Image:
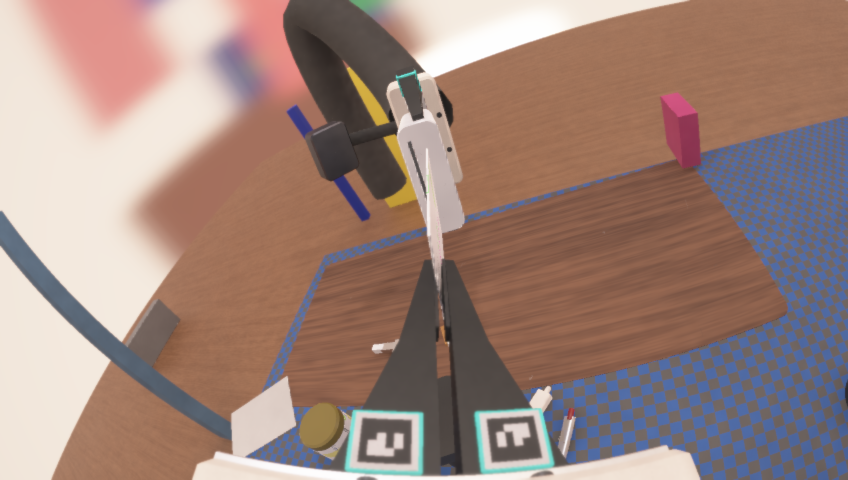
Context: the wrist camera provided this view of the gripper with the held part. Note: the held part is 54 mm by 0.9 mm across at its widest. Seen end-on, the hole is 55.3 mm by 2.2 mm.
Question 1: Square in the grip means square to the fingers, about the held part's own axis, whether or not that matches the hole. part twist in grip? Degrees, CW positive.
-11°
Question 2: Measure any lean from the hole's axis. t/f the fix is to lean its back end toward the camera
true
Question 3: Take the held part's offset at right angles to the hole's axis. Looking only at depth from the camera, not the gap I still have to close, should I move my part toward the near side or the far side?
Toward the far side.
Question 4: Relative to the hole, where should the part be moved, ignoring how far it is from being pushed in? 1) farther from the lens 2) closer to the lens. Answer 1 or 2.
1
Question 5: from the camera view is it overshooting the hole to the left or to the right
to the right
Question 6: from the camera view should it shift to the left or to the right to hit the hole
to the left
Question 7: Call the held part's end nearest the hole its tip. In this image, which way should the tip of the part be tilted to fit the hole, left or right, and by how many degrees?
Left, 2 degrees
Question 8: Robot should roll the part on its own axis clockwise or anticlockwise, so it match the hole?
anticlockwise
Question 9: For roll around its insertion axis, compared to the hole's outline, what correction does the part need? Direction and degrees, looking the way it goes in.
Counterclockwise 8°
